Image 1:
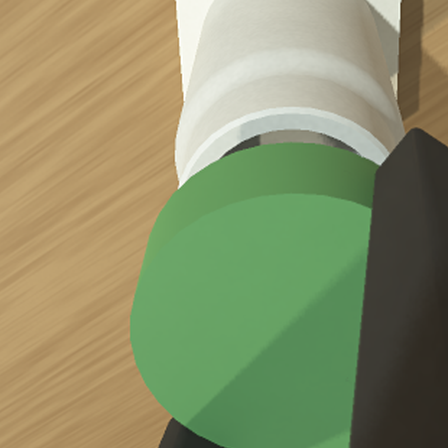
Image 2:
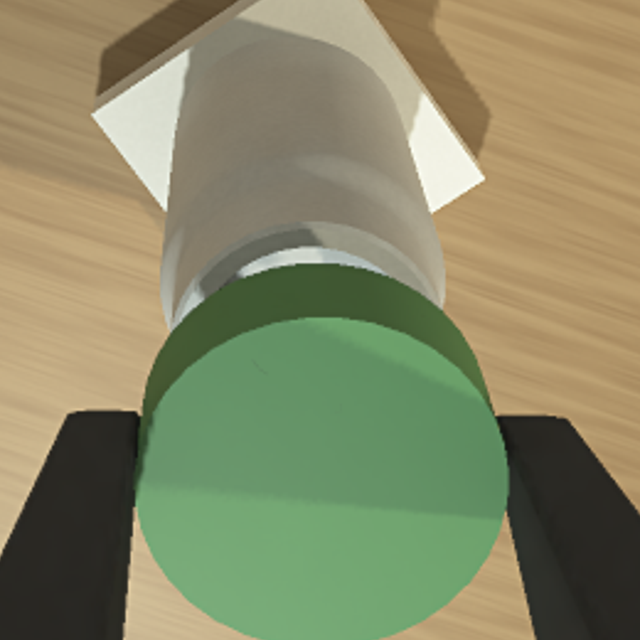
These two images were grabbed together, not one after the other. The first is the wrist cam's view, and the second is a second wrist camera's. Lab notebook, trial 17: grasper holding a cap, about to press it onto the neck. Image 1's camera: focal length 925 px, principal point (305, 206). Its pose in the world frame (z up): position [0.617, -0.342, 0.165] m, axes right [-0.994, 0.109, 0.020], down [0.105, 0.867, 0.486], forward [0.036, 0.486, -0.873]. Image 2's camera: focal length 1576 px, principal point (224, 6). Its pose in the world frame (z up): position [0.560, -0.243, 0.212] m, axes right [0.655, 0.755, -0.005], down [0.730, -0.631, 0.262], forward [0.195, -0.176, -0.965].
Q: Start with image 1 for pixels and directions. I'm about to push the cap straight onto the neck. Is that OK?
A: Yes. It's lined up and straight, so slide it straight on.
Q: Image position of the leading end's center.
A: (293, 275)
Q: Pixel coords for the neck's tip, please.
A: (292, 216)
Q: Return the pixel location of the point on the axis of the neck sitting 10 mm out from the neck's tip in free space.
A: (292, 260)
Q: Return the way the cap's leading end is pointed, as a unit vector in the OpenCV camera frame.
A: [-0.02, -0.48, 0.87]
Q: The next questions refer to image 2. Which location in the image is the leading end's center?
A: (314, 420)
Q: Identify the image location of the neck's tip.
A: (309, 353)
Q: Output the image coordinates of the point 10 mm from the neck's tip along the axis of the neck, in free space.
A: (314, 403)
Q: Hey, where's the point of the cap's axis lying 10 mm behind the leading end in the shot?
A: (320, 480)
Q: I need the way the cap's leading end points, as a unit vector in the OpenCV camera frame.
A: [0.01, -0.26, 0.96]
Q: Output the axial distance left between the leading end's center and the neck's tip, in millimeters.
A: 13
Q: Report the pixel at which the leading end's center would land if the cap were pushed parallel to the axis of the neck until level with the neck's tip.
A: (308, 354)
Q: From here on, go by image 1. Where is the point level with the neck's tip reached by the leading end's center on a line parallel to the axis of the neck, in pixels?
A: (292, 215)
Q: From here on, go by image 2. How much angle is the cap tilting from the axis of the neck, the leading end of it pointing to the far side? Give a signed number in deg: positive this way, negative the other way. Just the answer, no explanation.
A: 0
